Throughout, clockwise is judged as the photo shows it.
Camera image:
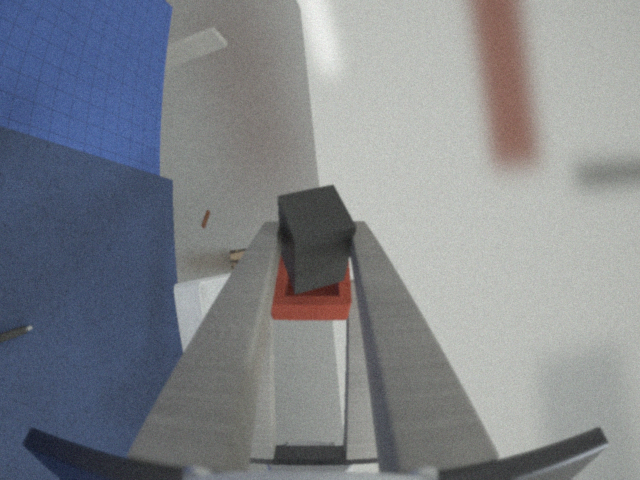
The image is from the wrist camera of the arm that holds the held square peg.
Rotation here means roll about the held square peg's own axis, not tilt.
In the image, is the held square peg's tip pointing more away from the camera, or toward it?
away

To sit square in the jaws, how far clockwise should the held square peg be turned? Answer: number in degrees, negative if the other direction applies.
19
